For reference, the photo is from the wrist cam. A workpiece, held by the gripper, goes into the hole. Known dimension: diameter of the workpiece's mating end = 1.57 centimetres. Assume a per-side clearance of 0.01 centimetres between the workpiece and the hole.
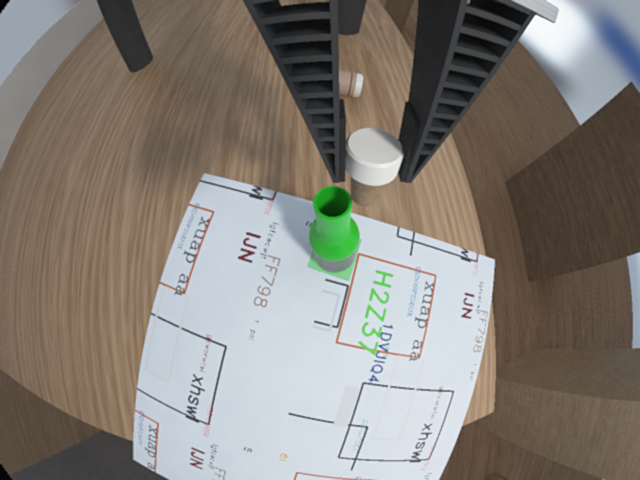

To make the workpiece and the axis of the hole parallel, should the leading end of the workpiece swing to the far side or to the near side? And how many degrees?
far side, 8 degrees

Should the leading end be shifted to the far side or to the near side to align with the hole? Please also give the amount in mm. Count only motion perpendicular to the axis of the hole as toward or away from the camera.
near side, 3.3 mm

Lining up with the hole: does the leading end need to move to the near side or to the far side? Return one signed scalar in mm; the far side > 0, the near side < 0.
-3.3

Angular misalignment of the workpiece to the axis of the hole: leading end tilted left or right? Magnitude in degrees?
left, 2 degrees

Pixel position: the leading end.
[364, 194]

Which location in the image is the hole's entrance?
[332, 201]

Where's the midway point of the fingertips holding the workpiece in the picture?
[371, 169]

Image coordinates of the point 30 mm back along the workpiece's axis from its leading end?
[374, 147]

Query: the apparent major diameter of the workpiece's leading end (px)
28 px

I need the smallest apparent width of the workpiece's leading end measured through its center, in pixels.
22 px

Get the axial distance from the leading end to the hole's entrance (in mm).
3.6 mm

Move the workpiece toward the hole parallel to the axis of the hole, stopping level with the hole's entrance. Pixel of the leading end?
[363, 198]

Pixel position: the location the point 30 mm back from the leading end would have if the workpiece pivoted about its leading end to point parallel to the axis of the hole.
[372, 155]
